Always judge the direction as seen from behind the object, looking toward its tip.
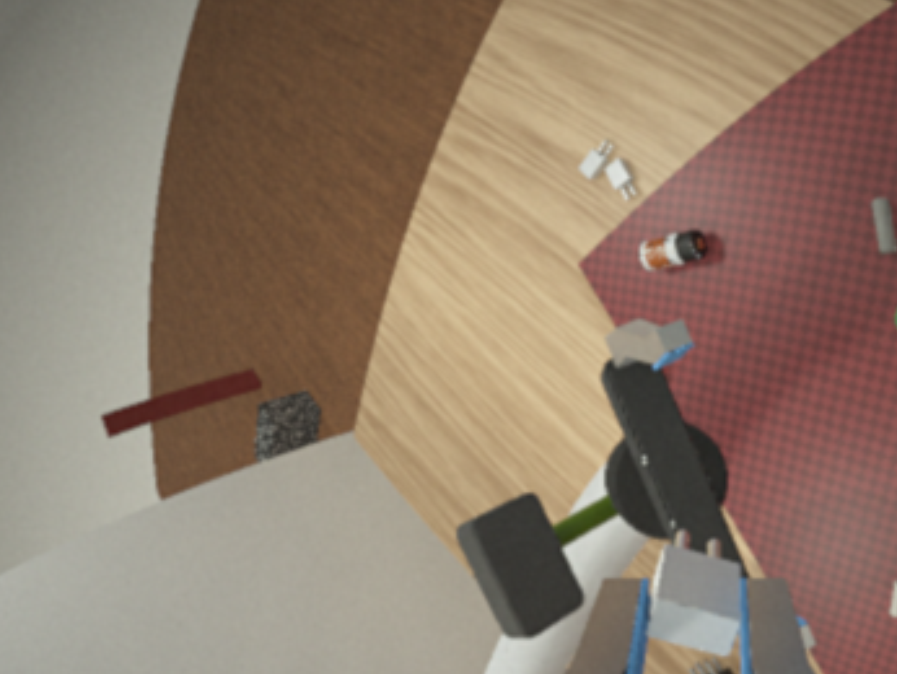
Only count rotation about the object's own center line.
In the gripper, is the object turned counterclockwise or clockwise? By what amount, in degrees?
clockwise, 18°
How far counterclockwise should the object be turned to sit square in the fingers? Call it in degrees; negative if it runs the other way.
18
